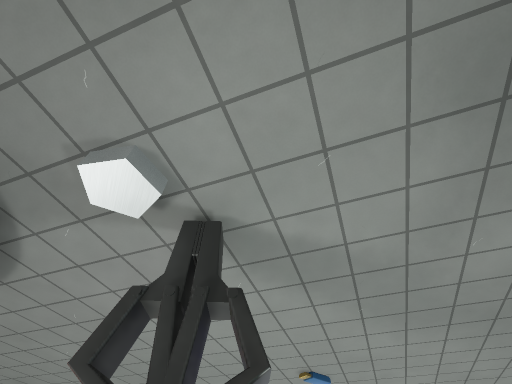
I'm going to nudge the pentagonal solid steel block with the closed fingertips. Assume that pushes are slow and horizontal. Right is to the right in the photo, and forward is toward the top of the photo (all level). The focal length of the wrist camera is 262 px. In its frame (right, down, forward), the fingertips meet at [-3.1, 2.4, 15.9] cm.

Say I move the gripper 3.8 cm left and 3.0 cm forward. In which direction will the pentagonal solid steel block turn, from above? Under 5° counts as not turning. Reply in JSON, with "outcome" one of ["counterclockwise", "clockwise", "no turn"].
{"outcome": "clockwise"}

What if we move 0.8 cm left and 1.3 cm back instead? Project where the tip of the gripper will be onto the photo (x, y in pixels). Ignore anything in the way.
[193, 244]

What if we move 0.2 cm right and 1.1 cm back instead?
[209, 242]

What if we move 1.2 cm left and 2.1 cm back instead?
[191, 252]
